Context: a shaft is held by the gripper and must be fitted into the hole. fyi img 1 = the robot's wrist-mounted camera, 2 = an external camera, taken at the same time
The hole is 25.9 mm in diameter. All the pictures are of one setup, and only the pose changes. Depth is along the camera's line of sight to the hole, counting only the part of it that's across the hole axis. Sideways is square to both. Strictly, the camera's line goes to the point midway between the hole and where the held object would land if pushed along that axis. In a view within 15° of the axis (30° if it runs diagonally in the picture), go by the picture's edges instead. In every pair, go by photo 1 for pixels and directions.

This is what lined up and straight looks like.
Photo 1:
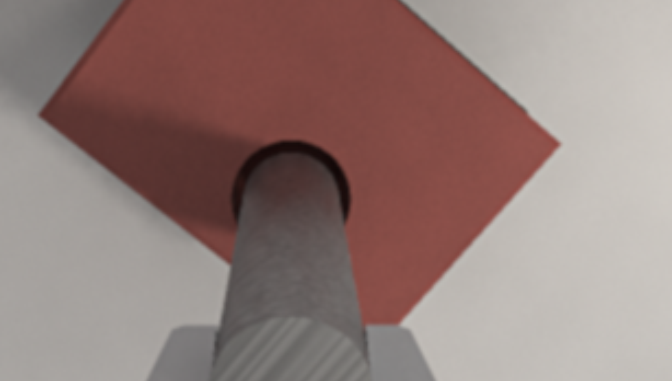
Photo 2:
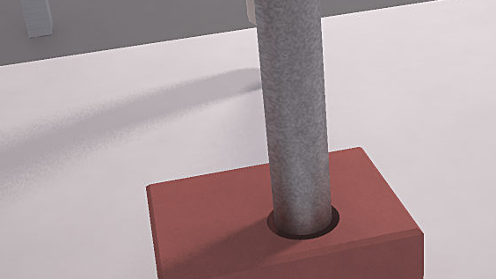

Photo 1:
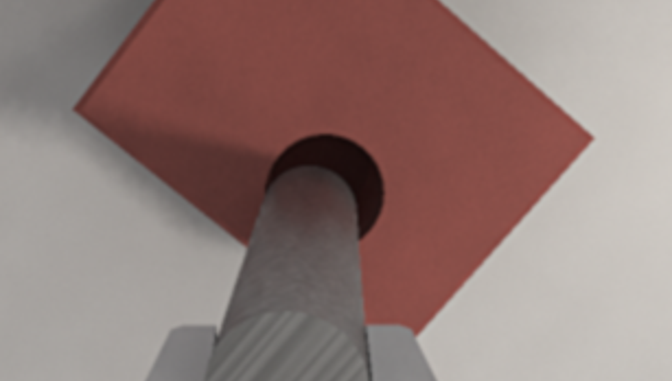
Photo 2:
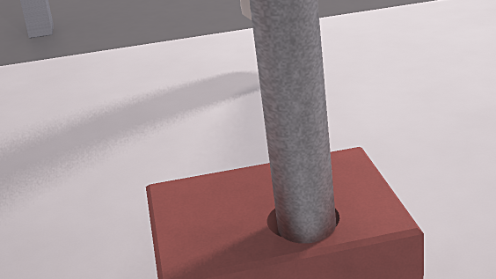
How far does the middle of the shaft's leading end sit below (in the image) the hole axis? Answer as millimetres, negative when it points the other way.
4.1

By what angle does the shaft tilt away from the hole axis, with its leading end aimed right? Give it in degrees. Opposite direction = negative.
2

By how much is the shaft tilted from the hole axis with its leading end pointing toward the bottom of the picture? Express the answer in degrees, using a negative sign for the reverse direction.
0
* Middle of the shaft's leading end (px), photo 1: [308, 213]

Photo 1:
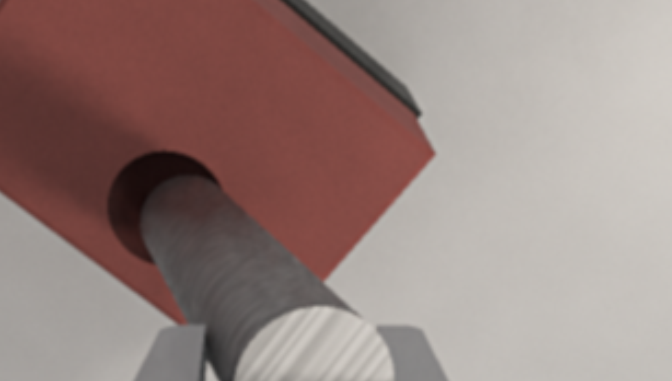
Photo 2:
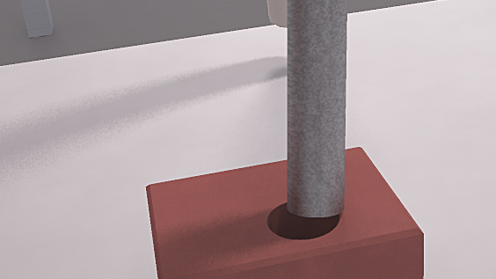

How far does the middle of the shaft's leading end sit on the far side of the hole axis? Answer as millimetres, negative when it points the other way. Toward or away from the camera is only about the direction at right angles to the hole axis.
0.4

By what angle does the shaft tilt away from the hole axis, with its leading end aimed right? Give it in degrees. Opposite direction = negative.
-11

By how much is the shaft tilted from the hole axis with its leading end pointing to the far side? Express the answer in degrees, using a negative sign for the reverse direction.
9
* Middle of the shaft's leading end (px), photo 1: [188, 223]

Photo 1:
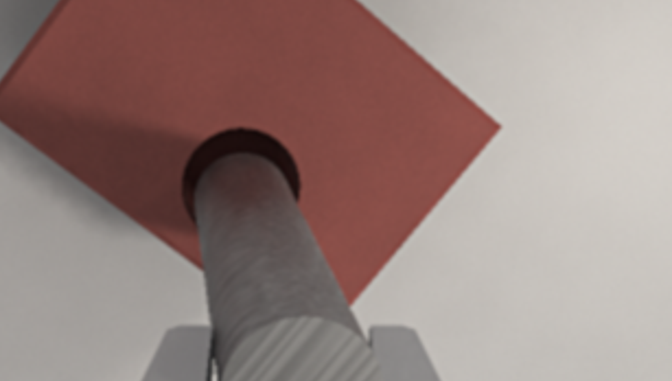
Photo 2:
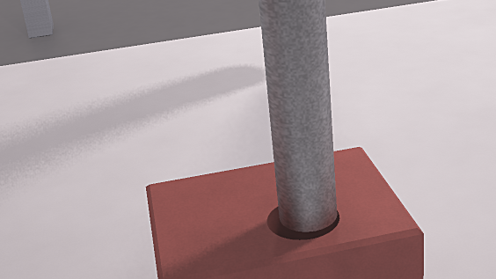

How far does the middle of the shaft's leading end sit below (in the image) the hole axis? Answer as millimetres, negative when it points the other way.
2.4

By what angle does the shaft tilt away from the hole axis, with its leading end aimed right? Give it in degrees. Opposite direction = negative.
0

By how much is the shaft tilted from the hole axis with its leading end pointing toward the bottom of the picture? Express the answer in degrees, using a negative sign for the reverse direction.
0
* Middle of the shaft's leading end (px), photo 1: [242, 200]
